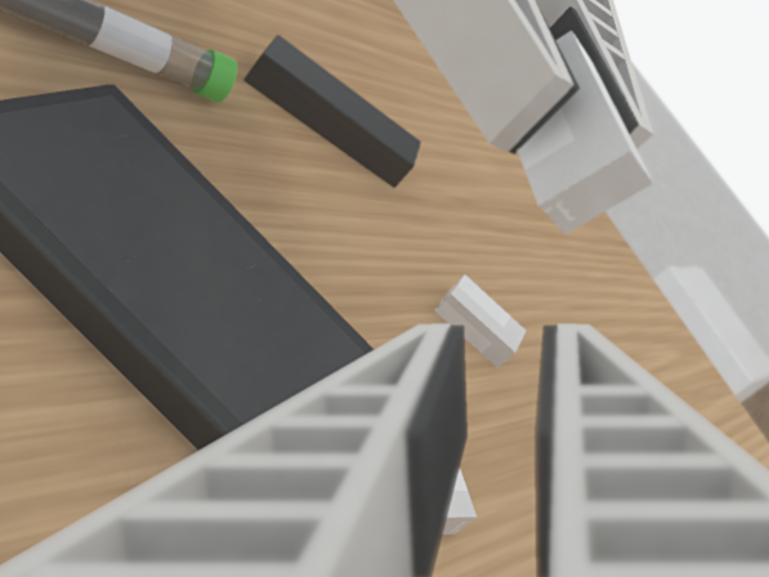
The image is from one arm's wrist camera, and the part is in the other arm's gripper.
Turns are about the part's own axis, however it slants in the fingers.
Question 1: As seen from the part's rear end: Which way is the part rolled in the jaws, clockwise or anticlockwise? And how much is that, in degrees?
18 degrees anticlockwise
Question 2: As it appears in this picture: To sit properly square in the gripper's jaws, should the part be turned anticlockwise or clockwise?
anticlockwise
